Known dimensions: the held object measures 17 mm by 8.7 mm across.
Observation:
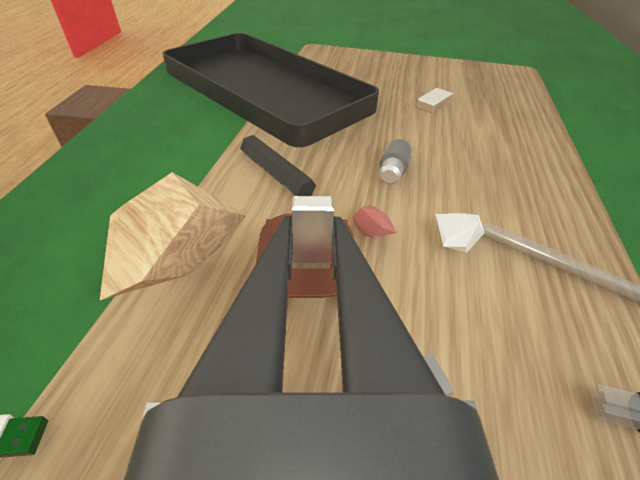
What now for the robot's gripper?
It's lined up and straight, so push it straight in.
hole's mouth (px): x=311, y=259
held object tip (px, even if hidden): x=311, y=257
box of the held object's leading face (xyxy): [295, 252, 328, 263]
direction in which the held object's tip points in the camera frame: [-0.03, 0.71, 0.70]
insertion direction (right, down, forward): [-0.03, 0.71, 0.70]
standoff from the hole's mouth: 1.2 mm
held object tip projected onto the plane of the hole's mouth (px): x=311, y=259
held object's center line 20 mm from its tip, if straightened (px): x=312, y=226
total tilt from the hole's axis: 0°
